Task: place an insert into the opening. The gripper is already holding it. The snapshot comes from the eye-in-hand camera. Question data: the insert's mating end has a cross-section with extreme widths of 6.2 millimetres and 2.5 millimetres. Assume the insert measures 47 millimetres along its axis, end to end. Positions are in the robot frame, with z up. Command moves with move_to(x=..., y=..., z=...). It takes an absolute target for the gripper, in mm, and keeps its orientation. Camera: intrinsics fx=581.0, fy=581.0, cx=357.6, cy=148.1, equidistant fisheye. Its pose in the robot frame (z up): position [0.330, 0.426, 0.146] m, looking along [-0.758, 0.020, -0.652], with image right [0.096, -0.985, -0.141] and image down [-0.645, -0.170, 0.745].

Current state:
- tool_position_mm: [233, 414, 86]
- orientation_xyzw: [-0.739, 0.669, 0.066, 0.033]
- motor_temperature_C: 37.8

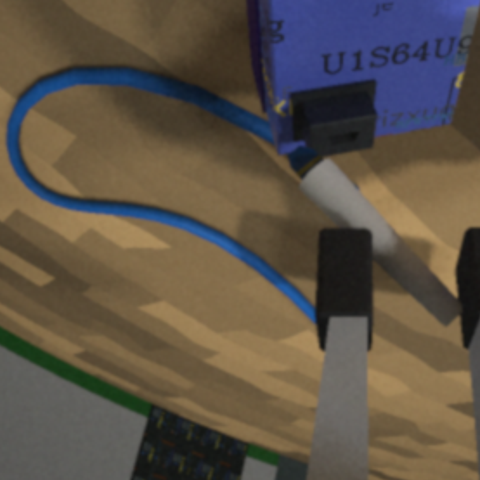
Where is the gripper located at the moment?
[233, 414, 86]

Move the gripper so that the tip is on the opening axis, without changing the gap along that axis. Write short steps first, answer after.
Now at [233, 414, 86]
Move by [0, -10, -5]
x: 233 + 0 = 233
y: 414 - 10 = 404
z: 86 - 5 = 81
Answer: move_to(x=233, y=404, z=81)

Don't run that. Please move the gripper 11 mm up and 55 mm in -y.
move_to(x=233, y=359, z=97)
